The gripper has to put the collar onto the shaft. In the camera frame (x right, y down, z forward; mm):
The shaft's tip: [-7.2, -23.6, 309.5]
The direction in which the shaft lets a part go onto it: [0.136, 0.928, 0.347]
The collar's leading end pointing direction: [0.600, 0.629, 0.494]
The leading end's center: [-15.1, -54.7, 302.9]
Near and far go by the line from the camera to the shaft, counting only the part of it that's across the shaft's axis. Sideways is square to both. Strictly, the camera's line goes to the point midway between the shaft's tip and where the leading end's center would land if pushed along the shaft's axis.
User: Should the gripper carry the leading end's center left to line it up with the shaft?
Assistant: No

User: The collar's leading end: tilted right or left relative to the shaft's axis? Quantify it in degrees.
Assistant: Right, 30°

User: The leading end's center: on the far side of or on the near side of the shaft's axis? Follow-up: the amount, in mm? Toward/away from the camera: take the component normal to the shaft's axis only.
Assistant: Far side, 4.9 mm

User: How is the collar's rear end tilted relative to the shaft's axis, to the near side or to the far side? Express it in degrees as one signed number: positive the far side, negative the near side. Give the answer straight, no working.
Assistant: -14
